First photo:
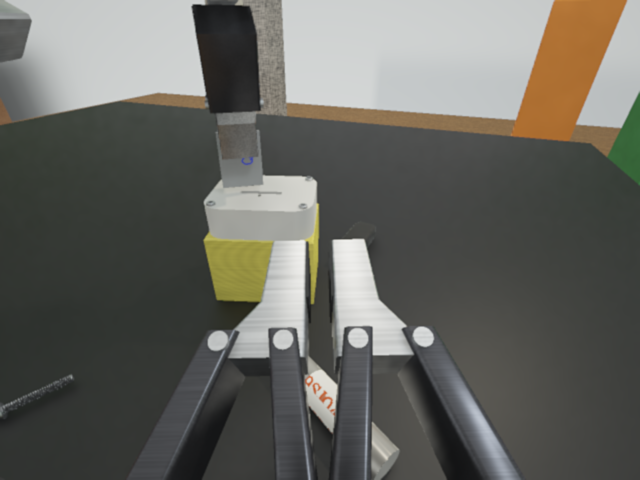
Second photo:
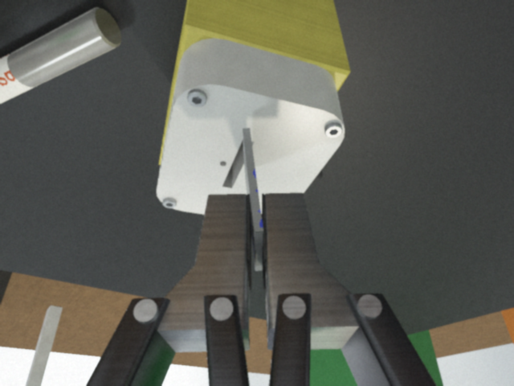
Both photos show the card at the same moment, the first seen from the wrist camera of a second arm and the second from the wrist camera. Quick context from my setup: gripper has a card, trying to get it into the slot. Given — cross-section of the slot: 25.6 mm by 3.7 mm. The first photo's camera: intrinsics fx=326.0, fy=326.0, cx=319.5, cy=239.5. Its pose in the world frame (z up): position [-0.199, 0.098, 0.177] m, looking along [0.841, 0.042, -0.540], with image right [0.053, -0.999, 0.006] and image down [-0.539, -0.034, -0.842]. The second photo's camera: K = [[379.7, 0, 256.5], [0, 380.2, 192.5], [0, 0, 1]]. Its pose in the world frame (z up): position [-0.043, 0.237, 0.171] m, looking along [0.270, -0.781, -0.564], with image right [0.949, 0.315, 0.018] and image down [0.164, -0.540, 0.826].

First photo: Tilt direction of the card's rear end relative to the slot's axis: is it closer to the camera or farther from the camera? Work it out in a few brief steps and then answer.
Leading end at [243, 186]
10 mm back along its center line: [241, 169]
If it were straight, that would be at [241, 170]
The difference has a component of 0.5 px farther from the camera
At about 0.6 px/mm, that's 0.5 / 0.6 = 0.8 mm
Its rear end leans asin(0.8 / 10) = 5° that way, so its leading end points closer to the camera
Final answer: farther
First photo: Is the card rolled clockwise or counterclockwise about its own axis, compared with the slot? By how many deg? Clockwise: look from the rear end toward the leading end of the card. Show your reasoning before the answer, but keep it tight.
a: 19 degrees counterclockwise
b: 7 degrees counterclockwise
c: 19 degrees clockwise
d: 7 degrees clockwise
Across its leading end, its midline runs from [223, 187] to [263, 184]
Matched to the slot, that would run from [224, 185] to [263, 186]
So it's rolled about 19° counterclockwise
Final answer: a
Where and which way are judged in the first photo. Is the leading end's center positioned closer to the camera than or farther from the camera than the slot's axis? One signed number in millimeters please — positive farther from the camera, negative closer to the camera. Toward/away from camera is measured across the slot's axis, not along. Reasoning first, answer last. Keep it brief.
The first photo: leading end at [243, 186], slot at [261, 192]
The second photo: leading end at [247, 155], slot at [236, 165]
Let g be the gap along the axis, d the offset away from the first photo's camera, and s the offset to the right in the first photo
s ≈ -10.1 mm
In the first photo it looks 4.6 mm out along the axis: 0.91 g + 0.41 d + 0.01 s = 4.6
In the second photo it looks 3.0 mm across the axis (right is positive): 1.0 d = 3.0
Solving: g = 3.8 mm, d = 3.0 mm
Final answer: +3.0
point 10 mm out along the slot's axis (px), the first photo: [259, 177]
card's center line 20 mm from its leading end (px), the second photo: [254, 212]
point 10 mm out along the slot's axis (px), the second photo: [236, 191]
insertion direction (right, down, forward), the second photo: [-0.02, -0.83, 0.56]
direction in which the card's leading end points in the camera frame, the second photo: [-0.11, -0.83, 0.54]
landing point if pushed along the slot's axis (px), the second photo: [247, 145]
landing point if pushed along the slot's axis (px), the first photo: [244, 191]
